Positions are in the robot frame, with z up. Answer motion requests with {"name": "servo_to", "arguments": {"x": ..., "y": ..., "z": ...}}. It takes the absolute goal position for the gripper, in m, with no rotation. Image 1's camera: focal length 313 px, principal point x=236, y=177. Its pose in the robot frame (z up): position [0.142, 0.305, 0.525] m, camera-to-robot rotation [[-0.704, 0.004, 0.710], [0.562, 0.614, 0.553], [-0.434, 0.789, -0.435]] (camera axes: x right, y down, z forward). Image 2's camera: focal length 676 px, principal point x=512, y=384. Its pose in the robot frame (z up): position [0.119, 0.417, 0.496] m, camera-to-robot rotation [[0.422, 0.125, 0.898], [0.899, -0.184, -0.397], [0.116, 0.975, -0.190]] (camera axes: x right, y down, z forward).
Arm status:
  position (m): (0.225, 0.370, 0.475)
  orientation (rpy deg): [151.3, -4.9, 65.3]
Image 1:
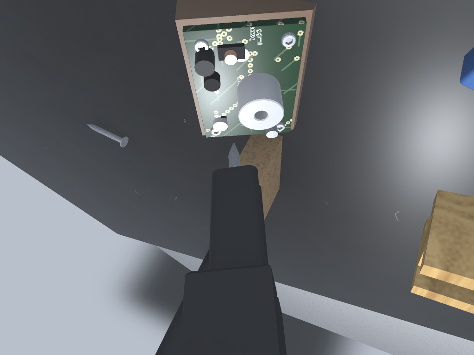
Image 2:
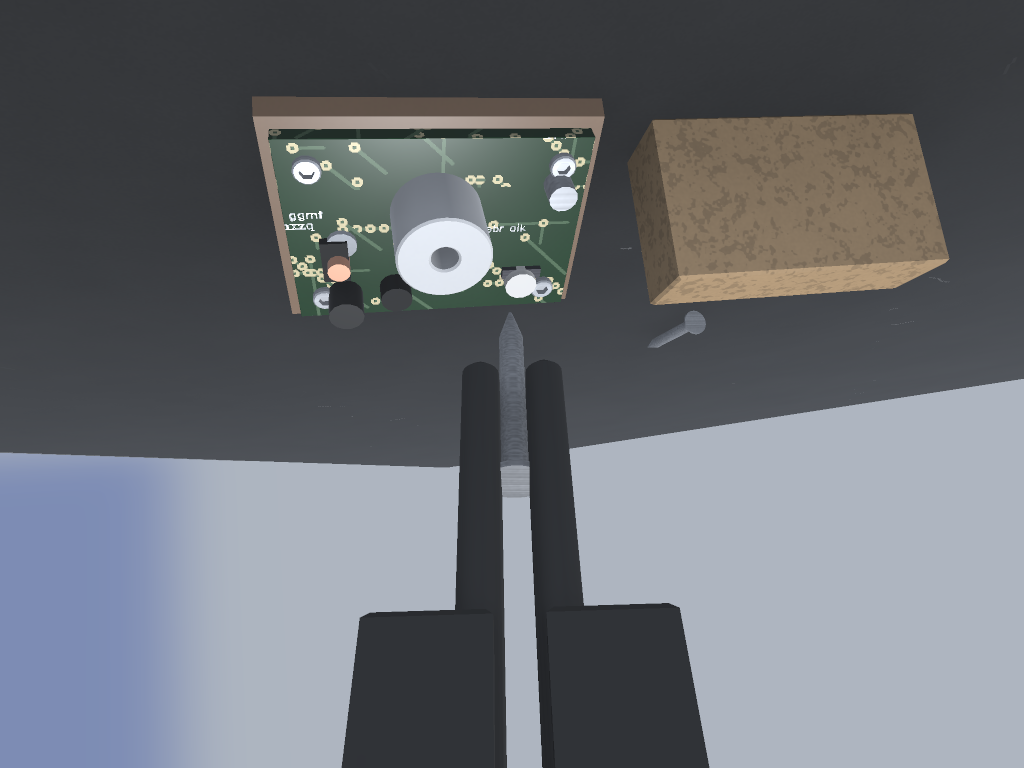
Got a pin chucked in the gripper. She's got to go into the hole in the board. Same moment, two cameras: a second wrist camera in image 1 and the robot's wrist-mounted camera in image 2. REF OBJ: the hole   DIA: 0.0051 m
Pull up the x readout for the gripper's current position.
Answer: 0.225
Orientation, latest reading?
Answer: [151.3, -4.9, 65.3]
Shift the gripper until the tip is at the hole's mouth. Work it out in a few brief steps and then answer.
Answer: Now at (0.225, 0.370, 0.475)
Move by (-0.014, -0.005, -0.008)
x: 0.225 - 0.014 = 0.211
y: 0.370 - 0.005 = 0.365
z: 0.475 - 0.008 = 0.467
Final answer: {"name": "servo_to", "arguments": {"x": 0.211, "y": 0.365, "z": 0.467}}
